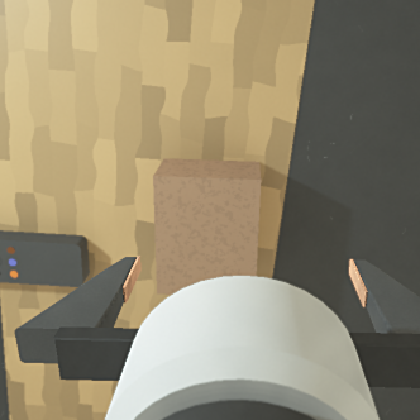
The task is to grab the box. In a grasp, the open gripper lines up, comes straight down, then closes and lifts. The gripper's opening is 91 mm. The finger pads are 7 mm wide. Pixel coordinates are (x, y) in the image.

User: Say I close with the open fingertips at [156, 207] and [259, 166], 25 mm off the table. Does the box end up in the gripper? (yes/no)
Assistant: no
